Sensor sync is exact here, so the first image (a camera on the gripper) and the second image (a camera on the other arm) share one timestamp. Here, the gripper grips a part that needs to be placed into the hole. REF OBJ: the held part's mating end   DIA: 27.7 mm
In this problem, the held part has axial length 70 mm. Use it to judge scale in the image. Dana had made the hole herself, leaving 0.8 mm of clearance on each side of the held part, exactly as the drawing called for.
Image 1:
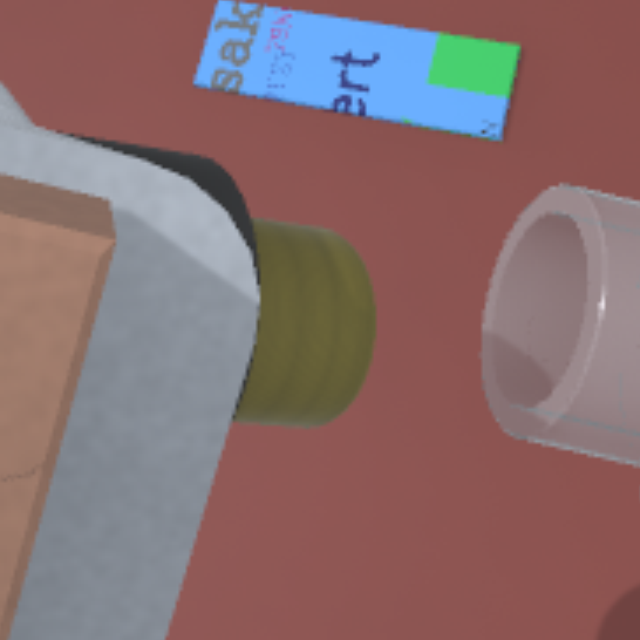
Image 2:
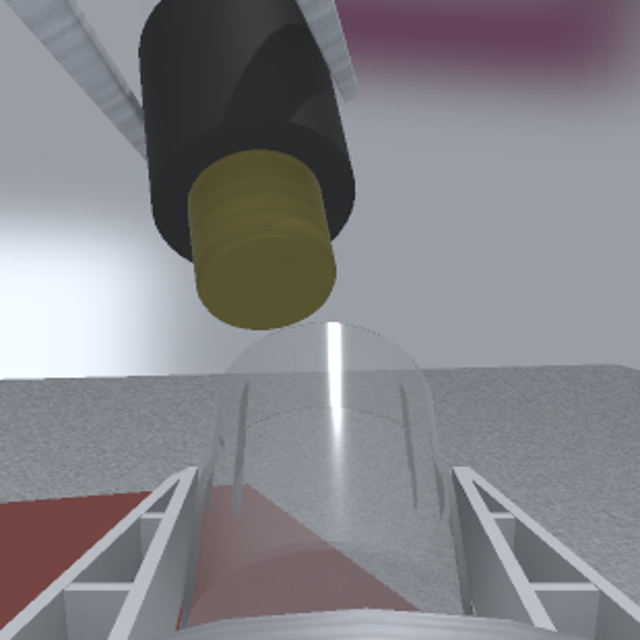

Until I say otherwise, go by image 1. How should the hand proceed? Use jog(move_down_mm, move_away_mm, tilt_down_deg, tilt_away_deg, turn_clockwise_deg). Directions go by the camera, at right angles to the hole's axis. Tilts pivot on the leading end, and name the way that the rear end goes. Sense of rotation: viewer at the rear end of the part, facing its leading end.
jog(-9.7, 6.7, -5, 18, 0)
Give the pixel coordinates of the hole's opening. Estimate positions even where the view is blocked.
[536, 309]
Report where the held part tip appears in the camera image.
[318, 327]
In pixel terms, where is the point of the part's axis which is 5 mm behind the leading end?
[288, 323]
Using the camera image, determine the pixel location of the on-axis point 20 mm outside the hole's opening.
[406, 278]
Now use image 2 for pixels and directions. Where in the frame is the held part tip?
[267, 286]
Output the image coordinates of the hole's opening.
[323, 412]
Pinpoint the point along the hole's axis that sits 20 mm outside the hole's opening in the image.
[322, 346]
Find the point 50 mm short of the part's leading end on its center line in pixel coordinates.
[240, 114]
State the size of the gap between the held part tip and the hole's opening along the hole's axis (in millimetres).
33 mm
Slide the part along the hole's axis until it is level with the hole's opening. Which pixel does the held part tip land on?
[261, 389]
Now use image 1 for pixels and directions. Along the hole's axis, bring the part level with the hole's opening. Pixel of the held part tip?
[544, 380]
